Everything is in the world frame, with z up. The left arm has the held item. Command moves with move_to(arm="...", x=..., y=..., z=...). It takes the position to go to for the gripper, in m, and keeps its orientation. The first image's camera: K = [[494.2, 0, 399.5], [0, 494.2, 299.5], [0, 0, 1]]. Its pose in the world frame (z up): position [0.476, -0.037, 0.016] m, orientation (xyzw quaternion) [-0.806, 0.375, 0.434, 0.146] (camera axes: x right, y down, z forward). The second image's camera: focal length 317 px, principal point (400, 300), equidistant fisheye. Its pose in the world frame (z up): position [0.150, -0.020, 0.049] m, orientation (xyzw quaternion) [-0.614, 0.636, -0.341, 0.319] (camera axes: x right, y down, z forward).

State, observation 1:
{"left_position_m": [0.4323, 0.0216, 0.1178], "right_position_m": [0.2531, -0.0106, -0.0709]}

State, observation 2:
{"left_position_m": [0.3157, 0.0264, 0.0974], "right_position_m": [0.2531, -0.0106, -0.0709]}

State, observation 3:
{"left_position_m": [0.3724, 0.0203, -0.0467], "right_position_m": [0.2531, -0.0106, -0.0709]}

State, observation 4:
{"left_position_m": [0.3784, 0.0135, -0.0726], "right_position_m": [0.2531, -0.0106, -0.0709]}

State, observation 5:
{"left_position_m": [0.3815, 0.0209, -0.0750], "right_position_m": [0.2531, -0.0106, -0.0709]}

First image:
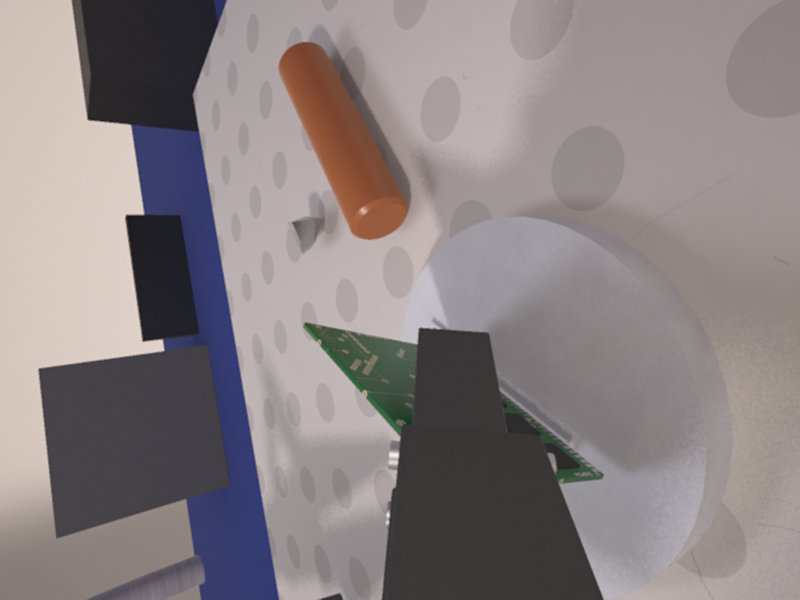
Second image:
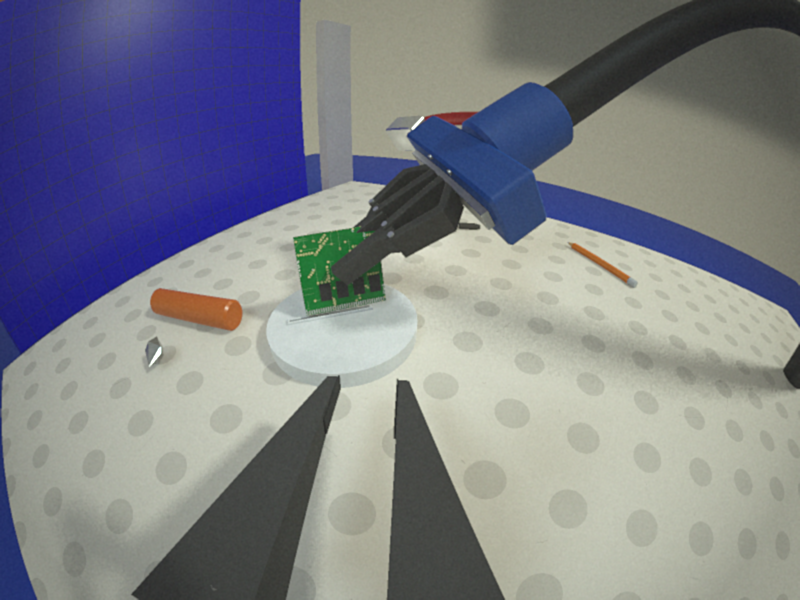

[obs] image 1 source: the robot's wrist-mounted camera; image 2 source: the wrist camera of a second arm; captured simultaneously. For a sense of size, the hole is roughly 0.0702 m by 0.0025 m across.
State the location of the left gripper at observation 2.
[0.3157, 0.0264, 0.0974]
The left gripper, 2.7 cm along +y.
move_to(arm="left", x=0.3815, y=0.0479, z=-0.0750)
